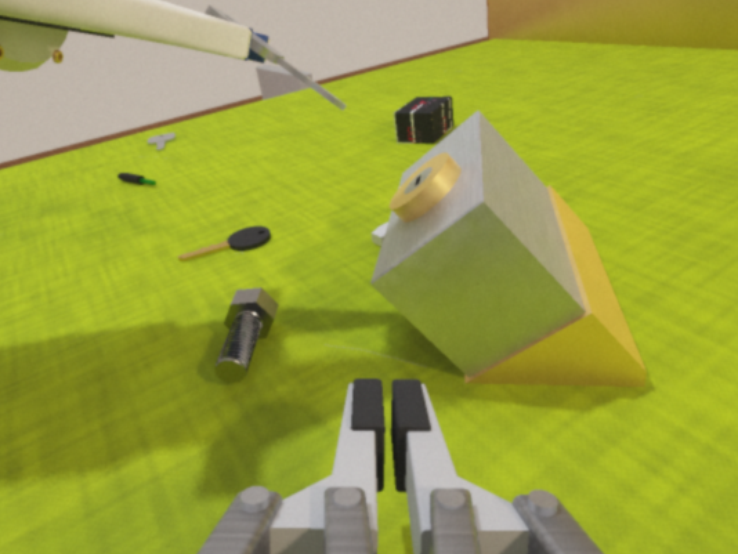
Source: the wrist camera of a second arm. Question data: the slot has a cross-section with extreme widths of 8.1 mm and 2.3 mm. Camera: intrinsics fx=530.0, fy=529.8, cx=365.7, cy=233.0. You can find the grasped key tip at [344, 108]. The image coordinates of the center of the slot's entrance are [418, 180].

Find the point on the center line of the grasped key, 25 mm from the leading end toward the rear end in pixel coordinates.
[285, 64]

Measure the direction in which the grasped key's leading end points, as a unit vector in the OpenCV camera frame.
[0.81, 0.56, 0.14]

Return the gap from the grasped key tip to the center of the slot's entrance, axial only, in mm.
37

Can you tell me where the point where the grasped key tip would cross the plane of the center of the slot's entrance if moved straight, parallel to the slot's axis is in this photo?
[415, 182]

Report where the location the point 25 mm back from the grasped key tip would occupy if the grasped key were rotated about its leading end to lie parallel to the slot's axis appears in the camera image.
[293, 54]

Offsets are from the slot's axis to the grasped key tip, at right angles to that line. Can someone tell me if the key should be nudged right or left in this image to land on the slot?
It should be nudged right.

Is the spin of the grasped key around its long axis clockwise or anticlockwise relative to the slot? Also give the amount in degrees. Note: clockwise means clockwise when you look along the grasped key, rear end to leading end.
Can't tell exactly from this view: somewhere between 6 degrees clockwise and 23 degrees anticlockwise. I'd look again from closer, or from another side.

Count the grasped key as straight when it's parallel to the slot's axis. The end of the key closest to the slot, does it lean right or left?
It leans right.

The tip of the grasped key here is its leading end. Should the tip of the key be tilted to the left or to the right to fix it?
The tip should be tilted to the left.

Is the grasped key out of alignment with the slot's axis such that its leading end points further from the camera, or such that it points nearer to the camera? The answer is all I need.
nearer

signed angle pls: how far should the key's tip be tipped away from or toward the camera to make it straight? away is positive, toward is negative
+4°
